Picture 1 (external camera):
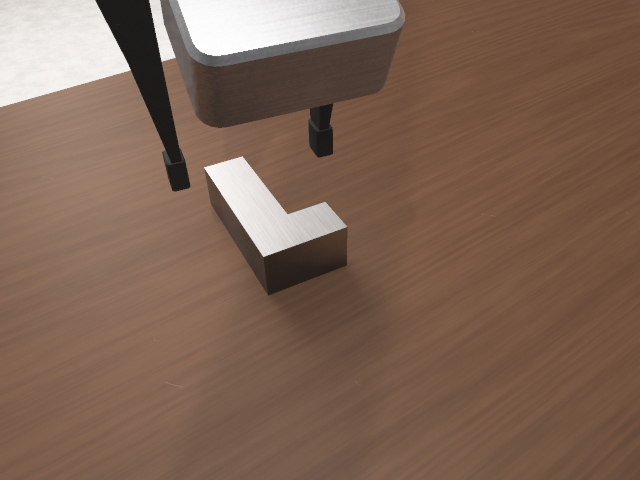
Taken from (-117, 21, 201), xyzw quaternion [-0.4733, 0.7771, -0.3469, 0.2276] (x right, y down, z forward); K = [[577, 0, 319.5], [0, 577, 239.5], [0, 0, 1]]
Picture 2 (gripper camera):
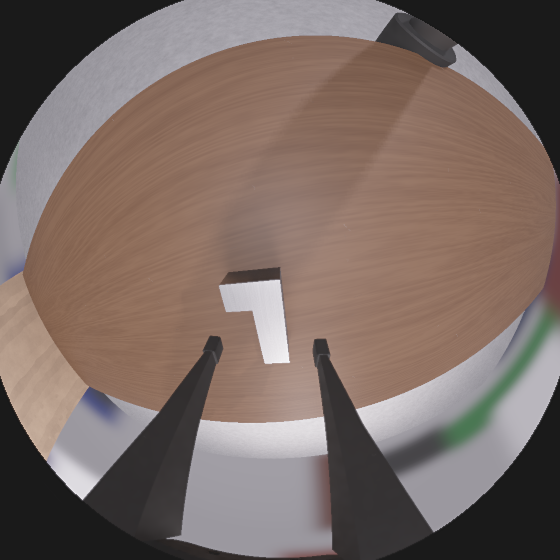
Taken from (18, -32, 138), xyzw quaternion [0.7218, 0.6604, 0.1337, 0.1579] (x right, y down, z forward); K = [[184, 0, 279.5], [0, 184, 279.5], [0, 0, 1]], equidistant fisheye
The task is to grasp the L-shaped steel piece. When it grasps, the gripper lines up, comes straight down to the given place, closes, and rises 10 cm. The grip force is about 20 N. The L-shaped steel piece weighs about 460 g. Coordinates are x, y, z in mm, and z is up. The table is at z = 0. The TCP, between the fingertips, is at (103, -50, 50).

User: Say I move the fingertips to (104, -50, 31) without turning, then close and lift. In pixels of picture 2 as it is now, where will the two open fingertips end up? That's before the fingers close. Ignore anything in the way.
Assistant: (228, 326) and (308, 328)

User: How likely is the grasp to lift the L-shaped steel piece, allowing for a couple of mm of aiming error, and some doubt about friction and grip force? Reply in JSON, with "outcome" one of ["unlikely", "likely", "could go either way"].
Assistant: {"outcome": "unlikely"}

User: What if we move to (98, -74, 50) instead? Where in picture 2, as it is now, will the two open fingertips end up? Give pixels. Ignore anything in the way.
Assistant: (189, 337) and (275, 342)

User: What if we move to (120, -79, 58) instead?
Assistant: (190, 365) and (271, 373)

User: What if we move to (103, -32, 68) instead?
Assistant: (241, 363) and (345, 362)

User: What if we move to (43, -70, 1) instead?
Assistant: (200, 242) and (275, 240)
